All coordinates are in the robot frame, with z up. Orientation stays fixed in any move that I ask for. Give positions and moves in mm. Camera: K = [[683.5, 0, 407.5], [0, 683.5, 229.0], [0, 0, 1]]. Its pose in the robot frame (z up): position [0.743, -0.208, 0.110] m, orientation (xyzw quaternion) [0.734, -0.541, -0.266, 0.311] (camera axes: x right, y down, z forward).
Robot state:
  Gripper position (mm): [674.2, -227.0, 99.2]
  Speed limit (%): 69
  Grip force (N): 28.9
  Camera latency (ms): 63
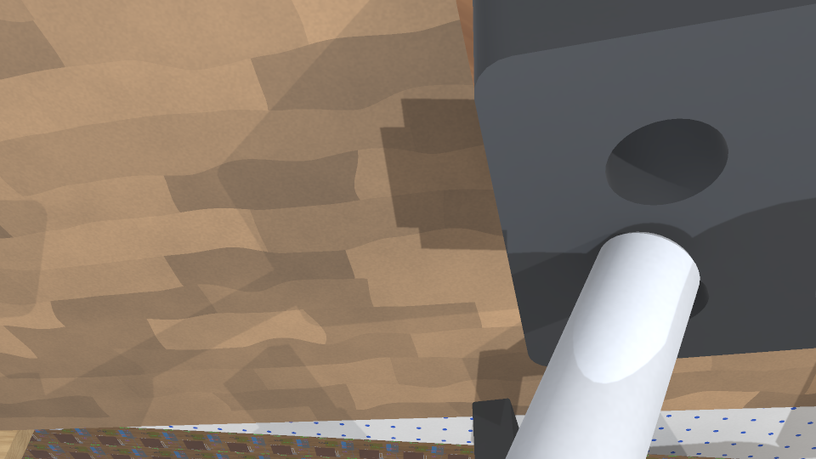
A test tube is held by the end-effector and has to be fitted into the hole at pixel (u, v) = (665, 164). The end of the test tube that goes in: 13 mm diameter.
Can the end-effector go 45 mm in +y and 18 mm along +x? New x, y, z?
[692.2, -182.0, 99.2]
